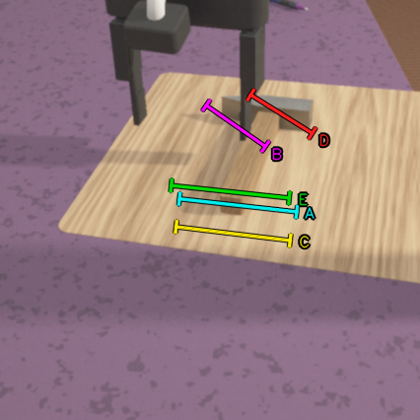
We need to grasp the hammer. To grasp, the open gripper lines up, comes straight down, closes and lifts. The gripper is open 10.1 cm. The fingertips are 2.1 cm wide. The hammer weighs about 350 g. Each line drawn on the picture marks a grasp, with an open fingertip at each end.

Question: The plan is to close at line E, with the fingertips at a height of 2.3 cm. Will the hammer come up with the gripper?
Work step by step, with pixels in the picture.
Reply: Open fingertips: [171, 185] and [289, 198]
Way in: clear.
Between the pads: nothing. They close 0.5 cm short of it.
Answer: No
